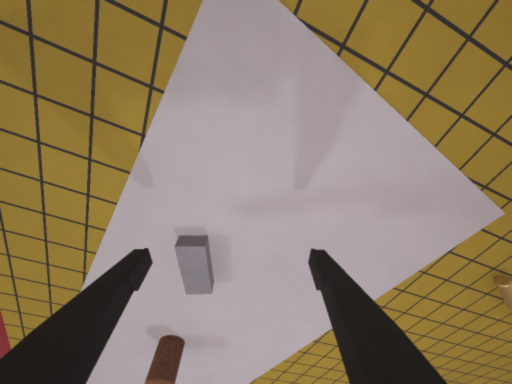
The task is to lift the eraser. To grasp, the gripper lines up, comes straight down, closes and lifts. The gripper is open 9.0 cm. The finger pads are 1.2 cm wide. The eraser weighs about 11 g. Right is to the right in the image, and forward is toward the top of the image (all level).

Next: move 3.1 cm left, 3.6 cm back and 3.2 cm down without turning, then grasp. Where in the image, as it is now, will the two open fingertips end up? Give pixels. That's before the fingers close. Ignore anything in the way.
[139, 258] and [254, 258]

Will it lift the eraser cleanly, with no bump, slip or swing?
Yes
